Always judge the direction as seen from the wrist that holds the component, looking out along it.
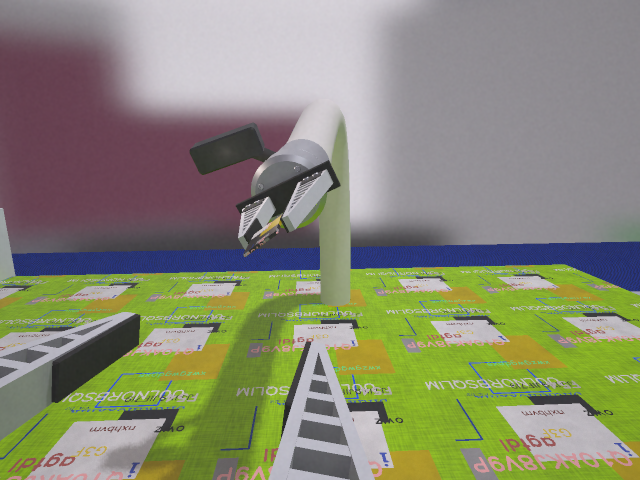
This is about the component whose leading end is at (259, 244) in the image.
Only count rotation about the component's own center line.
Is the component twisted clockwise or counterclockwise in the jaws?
clockwise
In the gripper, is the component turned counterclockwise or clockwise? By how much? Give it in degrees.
11° clockwise
